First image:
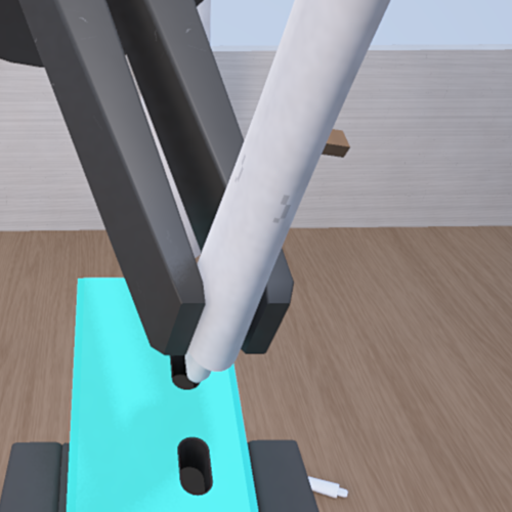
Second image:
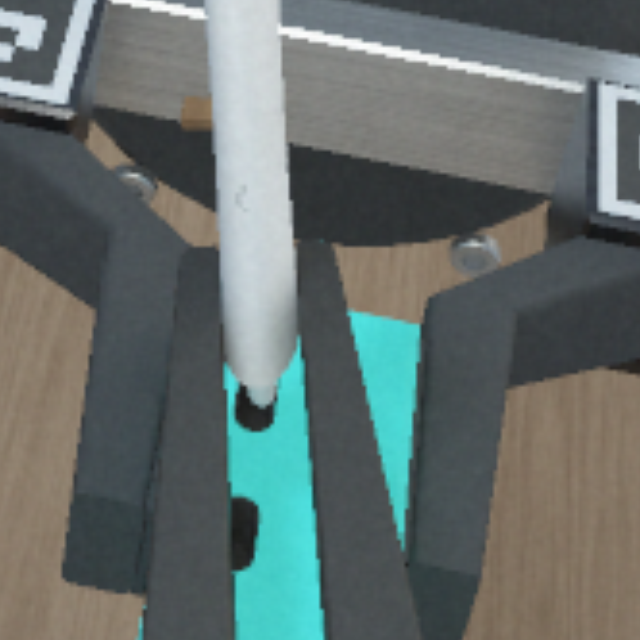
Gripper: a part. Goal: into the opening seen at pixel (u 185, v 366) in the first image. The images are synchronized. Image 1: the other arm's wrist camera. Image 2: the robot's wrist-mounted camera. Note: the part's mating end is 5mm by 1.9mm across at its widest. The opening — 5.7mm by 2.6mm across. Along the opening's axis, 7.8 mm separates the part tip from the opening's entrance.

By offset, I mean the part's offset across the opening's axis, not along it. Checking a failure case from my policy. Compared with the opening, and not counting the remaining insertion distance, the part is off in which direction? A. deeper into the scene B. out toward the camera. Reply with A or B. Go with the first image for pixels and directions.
B

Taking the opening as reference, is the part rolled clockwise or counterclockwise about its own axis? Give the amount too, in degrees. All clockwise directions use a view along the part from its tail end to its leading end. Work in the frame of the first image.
0.9° counterclockwise

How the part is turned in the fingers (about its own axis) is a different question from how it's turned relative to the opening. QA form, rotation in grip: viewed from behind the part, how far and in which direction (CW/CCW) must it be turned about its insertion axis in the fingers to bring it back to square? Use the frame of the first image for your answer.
8.6° CCW

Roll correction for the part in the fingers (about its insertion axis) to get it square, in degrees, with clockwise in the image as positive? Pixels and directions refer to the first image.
-8.6°

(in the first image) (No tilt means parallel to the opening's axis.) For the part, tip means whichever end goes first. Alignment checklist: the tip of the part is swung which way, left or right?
left

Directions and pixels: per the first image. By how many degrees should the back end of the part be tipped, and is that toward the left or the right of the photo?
10.6°, toward the left.
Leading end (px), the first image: (194, 364)
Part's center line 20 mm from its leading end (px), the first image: (265, 185)
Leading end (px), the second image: (264, 383)
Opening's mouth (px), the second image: (235, 532)
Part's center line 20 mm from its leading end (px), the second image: (251, 165)
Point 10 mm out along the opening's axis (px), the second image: (256, 437)
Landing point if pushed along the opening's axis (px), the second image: (249, 456)
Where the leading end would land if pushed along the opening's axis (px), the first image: (188, 417)
